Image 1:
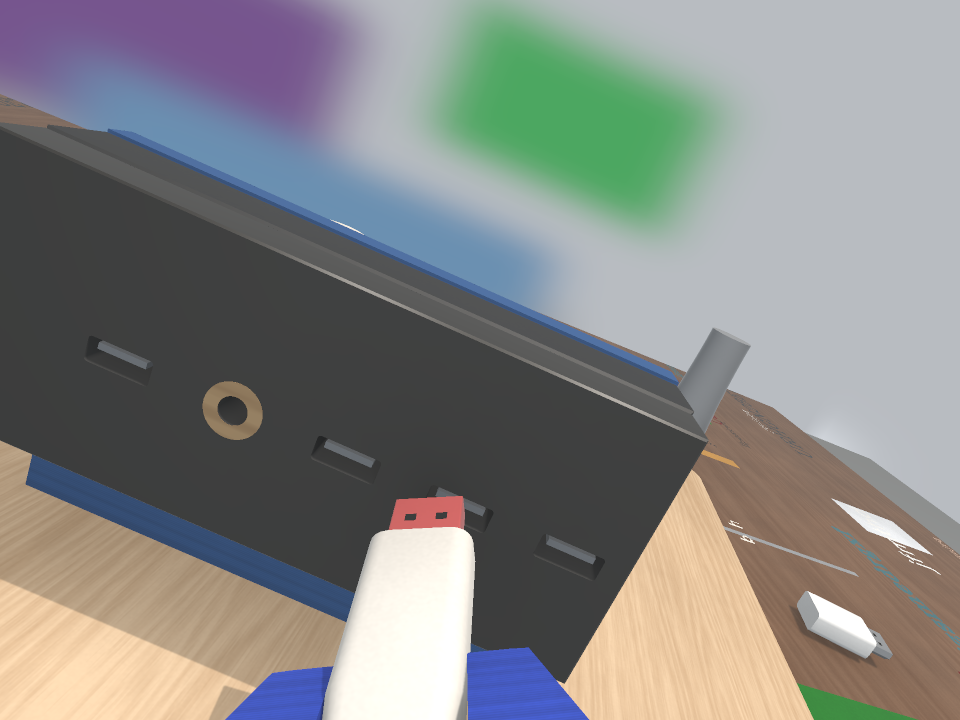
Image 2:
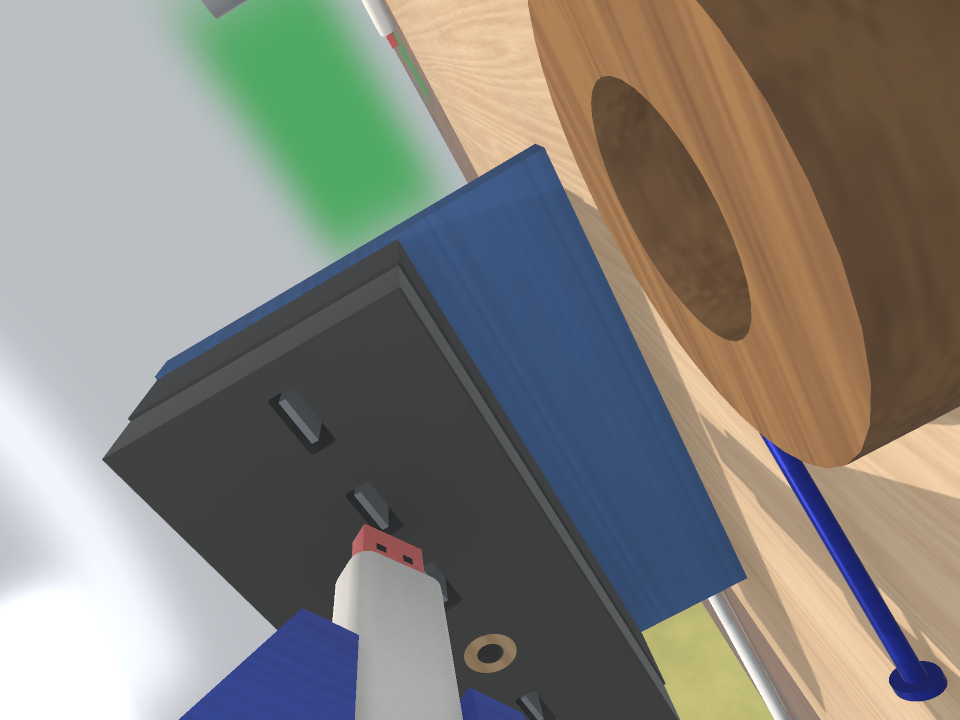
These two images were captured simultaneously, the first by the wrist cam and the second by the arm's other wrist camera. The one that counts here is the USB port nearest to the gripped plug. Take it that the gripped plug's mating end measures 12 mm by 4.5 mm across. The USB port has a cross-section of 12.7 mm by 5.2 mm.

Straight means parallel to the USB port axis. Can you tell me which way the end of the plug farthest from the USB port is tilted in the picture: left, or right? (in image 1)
Right
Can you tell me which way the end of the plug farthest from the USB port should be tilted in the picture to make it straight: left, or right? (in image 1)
Left
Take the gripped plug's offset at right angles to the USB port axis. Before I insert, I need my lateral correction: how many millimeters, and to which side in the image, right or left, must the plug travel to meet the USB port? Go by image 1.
4.8 mm, right
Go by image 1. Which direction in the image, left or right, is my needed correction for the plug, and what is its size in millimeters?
Right, 4.8 mm
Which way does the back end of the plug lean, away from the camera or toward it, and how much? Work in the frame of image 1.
Away from the camera, 6 degrees.
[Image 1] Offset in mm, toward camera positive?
1.2 mm
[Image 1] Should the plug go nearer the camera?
No
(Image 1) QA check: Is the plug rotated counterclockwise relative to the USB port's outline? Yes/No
Yes
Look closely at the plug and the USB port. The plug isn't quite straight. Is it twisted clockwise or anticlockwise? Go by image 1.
anticlockwise
